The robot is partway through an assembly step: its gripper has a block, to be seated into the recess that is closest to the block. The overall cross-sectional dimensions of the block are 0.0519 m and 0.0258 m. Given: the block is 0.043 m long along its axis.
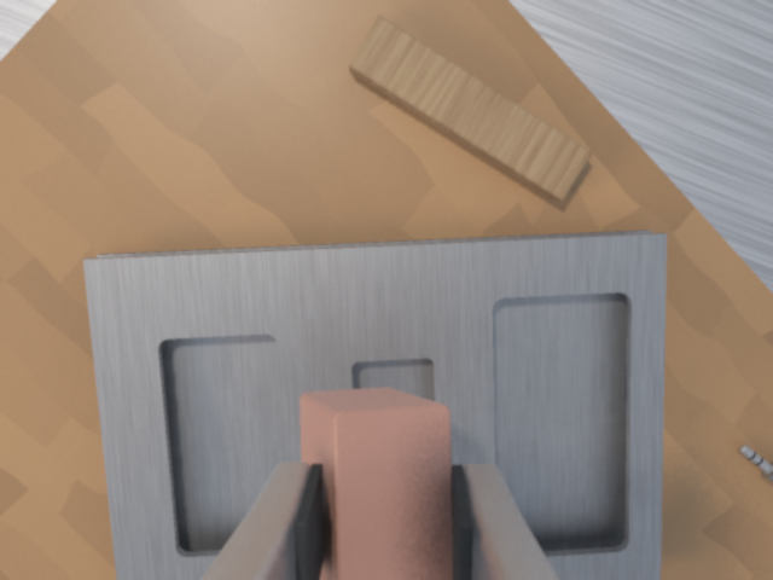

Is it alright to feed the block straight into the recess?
Not yet. Tilt the block's tail end 14° left and 10° farther from the camera, pivoting on its leading end. Twist it 2° counterclockwise, as seen from its tail end. Shift the block 1.5 cm right and 0.4 cm farther from the camera. Then guide it straight in.
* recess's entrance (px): (395, 438)
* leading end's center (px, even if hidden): (349, 486)
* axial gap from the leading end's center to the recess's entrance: 4.3 cm
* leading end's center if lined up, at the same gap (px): (404, 494)
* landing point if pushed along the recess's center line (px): (350, 431)
